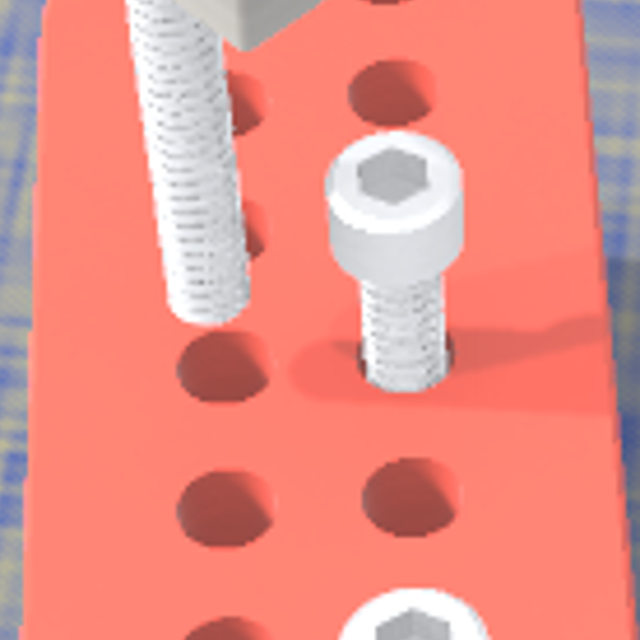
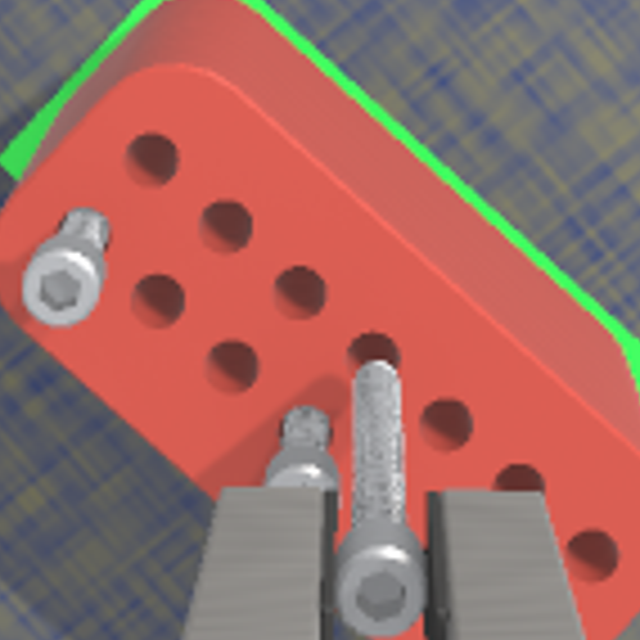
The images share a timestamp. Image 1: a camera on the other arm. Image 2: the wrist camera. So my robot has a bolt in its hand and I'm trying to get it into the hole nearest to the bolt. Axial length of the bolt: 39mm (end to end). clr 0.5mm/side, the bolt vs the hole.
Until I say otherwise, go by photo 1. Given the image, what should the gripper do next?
It's lined up and straight, so guide it straight in.
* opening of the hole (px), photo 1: [225, 366]
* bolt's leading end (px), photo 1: [210, 296]
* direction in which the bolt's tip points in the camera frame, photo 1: [0.10, 0.56, 0.82]
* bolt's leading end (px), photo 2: [376, 383]
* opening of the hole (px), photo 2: [372, 359]
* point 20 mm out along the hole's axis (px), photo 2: [374, 449]
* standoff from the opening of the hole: 6.0 mm
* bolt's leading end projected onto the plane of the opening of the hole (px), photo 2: [376, 358]
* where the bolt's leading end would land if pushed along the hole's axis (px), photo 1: [219, 364]
